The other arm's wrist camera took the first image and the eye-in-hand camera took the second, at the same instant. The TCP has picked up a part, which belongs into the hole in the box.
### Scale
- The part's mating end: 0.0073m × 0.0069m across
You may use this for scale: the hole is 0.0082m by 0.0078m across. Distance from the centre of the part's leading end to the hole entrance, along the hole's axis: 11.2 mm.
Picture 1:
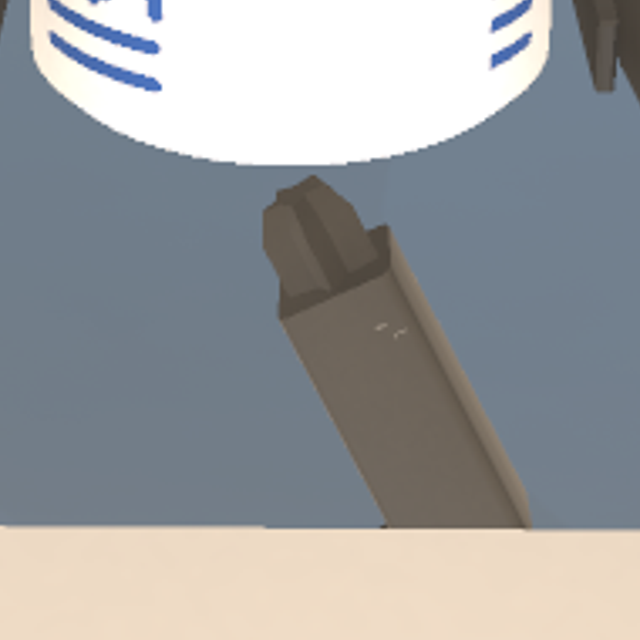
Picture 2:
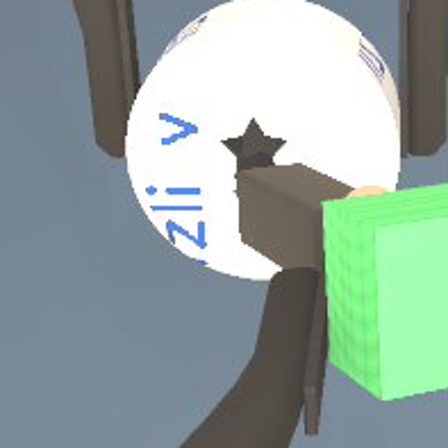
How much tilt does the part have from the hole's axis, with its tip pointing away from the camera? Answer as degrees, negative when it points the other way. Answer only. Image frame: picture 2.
17

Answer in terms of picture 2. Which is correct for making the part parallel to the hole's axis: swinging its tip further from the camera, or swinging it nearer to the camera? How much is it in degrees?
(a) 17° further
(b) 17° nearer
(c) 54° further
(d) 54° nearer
b

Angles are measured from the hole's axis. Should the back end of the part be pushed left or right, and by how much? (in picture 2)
Left, 22°

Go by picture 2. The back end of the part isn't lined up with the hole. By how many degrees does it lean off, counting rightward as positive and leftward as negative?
+22°

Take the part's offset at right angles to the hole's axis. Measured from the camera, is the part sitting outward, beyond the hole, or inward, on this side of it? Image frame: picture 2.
Outward

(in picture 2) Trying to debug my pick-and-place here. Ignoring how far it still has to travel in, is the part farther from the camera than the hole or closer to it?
Farther
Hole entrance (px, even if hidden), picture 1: (278, 62)
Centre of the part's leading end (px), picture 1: (293, 193)
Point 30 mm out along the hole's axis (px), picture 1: (279, 428)
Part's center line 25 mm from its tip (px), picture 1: (444, 481)
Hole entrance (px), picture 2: (254, 150)
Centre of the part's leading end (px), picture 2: (254, 192)
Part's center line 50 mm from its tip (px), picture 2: (439, 295)
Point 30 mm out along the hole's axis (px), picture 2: (225, 239)
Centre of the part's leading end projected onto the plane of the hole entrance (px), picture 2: (263, 162)
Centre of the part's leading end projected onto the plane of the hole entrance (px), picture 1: (293, 52)

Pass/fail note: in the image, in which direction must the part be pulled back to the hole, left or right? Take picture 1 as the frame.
Left

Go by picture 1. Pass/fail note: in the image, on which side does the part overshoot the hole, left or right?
Right

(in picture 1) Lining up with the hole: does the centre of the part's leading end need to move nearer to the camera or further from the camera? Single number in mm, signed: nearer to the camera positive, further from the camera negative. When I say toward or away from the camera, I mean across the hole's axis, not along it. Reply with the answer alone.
1.6

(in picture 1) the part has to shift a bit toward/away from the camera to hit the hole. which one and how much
toward, 1.6 mm
